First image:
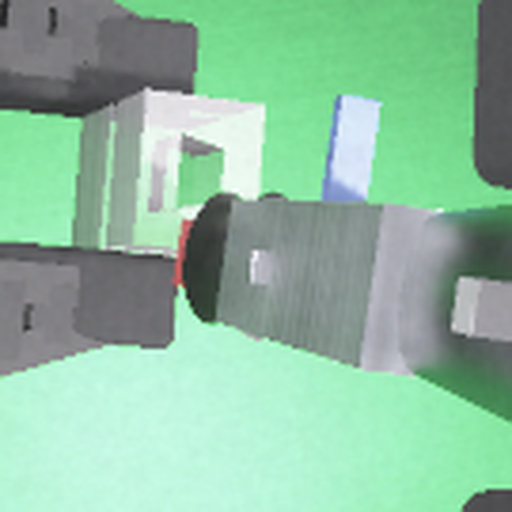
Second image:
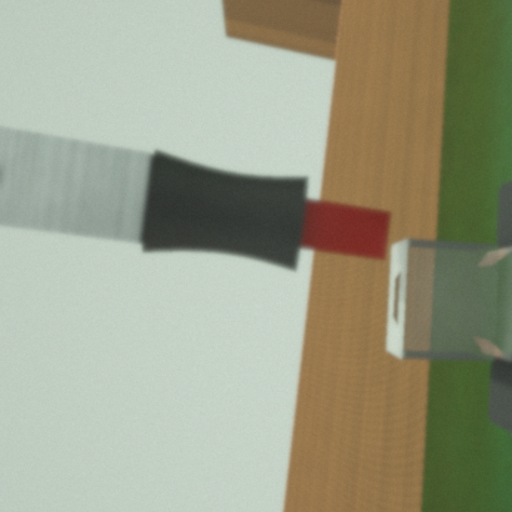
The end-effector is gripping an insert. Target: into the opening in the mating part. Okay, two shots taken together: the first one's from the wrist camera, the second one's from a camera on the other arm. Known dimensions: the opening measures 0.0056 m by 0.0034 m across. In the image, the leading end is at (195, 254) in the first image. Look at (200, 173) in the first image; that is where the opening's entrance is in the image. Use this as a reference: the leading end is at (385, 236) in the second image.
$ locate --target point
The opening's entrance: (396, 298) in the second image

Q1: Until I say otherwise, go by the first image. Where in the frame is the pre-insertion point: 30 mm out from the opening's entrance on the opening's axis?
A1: (341, 139)

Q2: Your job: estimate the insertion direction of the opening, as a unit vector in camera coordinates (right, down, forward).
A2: [-0.37, 0.01, 0.93]

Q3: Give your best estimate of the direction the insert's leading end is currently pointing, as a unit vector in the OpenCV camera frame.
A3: [-0.30, -0.05, 0.95]

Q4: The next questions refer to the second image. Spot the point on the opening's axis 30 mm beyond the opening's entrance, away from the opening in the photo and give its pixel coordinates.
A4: (58, 281)

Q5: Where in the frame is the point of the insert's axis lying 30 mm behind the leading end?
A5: (36, 183)

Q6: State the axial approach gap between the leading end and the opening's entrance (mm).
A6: 1 mm

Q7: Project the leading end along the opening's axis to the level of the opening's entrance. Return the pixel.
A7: (400, 237)

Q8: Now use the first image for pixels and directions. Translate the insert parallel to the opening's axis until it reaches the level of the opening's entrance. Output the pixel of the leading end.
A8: (189, 254)

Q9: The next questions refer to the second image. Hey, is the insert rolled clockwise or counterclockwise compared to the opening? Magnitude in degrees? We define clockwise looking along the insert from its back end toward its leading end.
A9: clockwise, 3 degrees

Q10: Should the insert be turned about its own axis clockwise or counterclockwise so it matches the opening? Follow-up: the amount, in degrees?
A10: counterclockwise, 3 degrees

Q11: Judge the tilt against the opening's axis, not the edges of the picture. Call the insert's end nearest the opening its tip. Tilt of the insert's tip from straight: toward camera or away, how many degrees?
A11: Away, 3°

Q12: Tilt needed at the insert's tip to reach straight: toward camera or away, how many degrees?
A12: Toward, 3°

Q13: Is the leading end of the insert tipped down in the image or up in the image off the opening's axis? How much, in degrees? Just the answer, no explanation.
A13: down, 4 degrees

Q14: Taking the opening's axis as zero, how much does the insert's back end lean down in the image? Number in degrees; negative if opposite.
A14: -4

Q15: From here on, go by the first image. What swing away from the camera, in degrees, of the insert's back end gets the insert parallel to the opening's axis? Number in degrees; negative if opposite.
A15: 5

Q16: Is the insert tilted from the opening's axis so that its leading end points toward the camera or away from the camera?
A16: away
